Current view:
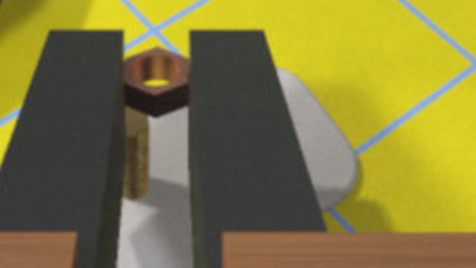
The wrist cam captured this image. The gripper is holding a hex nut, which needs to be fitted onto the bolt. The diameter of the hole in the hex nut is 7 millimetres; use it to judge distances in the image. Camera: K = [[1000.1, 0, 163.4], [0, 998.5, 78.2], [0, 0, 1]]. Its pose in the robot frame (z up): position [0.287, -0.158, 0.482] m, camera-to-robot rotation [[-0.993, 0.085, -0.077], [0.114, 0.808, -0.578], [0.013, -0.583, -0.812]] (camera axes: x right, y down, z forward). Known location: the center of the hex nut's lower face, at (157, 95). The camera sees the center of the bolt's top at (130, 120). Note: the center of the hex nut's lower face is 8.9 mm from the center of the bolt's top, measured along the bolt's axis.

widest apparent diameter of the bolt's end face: 36 px
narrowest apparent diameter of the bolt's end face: 30 px
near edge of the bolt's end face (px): (130, 135)
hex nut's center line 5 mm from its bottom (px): (156, 70)
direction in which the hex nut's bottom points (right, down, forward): [0.02, 0.75, 0.66]
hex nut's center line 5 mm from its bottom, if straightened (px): (157, 76)
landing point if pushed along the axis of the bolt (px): (156, 126)

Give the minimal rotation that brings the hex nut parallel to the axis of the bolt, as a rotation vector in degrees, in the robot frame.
[-13, 0, 0]

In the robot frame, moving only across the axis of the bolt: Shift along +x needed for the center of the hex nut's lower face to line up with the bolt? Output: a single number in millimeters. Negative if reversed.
4.0

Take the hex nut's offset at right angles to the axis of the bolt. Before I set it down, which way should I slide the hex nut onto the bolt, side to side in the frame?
Left

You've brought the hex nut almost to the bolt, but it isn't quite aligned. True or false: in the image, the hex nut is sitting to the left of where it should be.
False

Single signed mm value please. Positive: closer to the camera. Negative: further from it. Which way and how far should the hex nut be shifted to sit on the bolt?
-1.3

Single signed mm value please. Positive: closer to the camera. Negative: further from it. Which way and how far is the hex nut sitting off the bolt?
1.3

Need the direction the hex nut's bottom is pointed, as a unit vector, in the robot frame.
[-0.01, 0.22, -0.97]

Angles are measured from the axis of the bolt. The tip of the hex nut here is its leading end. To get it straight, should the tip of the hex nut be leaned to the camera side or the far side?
Lean it 12.8° to the far side.

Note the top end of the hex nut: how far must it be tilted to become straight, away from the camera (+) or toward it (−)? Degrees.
-12.8°

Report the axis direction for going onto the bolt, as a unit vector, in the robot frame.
[0.00, 0.00, -1.00]

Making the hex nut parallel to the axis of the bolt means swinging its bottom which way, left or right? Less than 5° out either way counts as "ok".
ok
